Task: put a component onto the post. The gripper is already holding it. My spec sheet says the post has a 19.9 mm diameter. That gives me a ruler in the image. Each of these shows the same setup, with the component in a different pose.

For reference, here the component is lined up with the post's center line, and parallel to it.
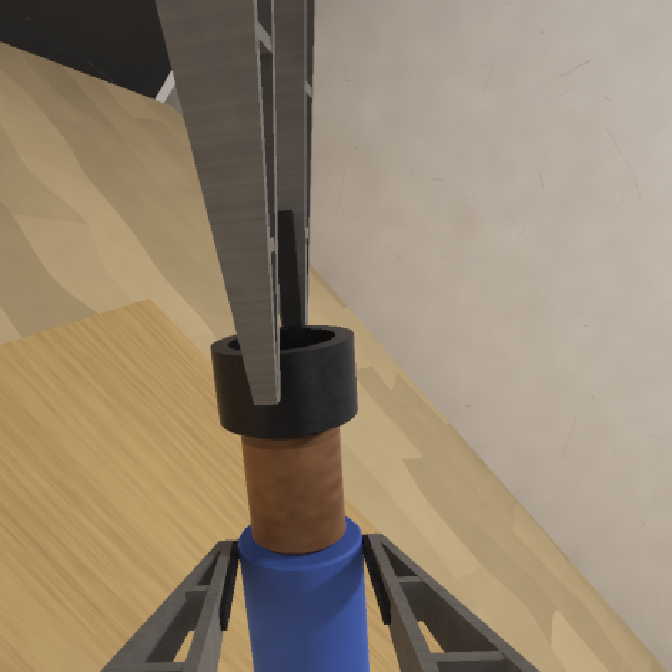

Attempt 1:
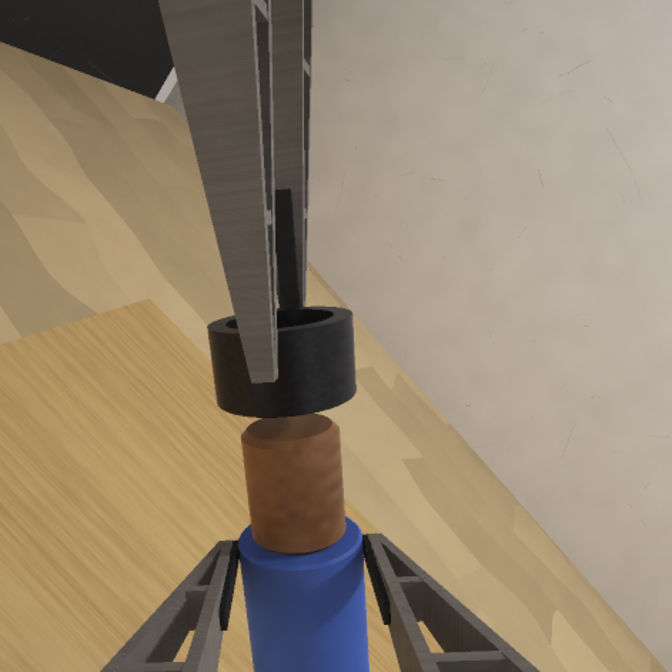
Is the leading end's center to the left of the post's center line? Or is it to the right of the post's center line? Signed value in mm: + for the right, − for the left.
0
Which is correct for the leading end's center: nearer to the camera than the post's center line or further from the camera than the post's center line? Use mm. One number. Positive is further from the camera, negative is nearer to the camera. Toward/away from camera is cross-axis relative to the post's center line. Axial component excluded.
0
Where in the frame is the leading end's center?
x=286, y=396
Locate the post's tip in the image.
x=289, y=425
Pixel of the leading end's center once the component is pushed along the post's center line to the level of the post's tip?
x=288, y=425
